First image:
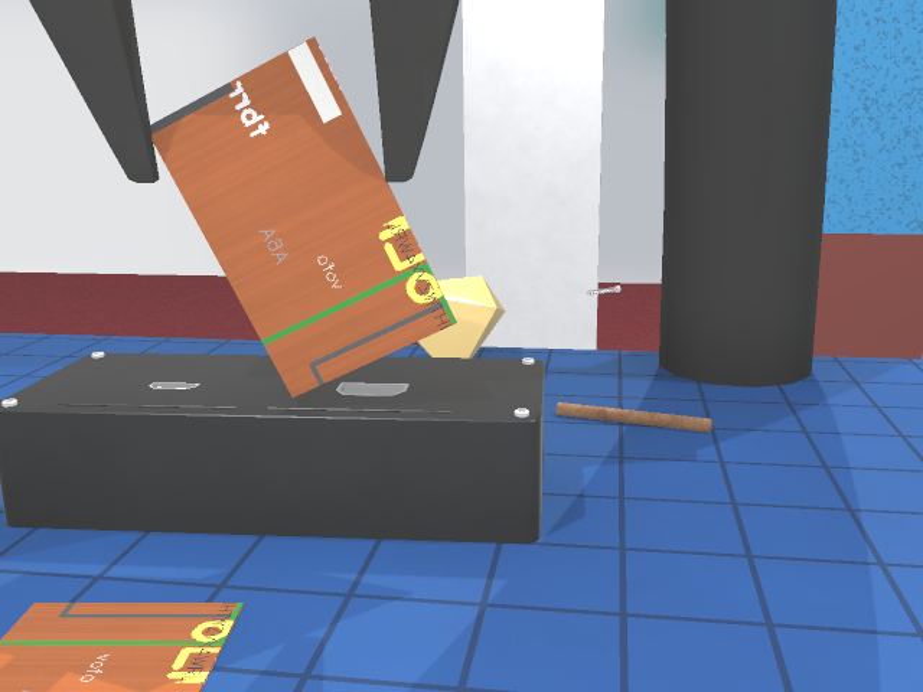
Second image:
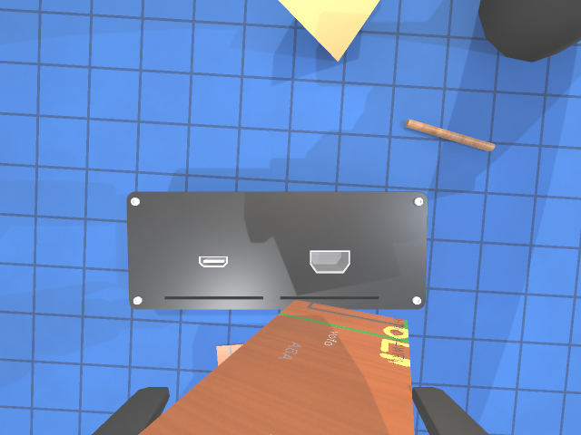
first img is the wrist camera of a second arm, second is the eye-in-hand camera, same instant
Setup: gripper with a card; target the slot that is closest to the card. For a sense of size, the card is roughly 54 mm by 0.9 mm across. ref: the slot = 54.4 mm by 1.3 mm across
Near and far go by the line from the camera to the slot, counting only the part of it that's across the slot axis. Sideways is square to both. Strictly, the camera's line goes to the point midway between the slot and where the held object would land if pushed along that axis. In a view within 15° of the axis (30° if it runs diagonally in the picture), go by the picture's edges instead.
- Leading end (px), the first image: (373, 361)
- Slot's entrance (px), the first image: (357, 410)
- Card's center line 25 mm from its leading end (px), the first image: (333, 283)
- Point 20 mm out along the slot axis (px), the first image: (354, 344)
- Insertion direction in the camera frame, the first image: [0.01, 0.97, 0.25]
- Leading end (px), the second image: (345, 309)
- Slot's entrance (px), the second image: (329, 298)
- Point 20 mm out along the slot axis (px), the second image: (336, 314)
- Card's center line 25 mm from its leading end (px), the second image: (332, 334)
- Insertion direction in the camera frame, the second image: [0.00, -0.04, 1.00]
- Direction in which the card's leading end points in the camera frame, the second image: [0.43, -0.03, 0.90]
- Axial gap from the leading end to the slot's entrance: 15.0 mm
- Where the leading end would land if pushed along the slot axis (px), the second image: (339, 297)
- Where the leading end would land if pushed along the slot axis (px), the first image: (375, 410)
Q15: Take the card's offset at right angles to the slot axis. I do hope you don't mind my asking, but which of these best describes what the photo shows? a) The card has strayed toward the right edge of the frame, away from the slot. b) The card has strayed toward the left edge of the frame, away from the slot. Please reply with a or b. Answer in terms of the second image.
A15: a
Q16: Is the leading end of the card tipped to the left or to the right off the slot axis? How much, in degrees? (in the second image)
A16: 23° right
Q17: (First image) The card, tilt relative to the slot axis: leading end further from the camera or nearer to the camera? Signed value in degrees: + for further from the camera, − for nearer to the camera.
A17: -6
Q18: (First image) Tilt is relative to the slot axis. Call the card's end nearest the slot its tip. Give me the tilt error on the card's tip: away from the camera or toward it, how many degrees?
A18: Toward the camera, 6°
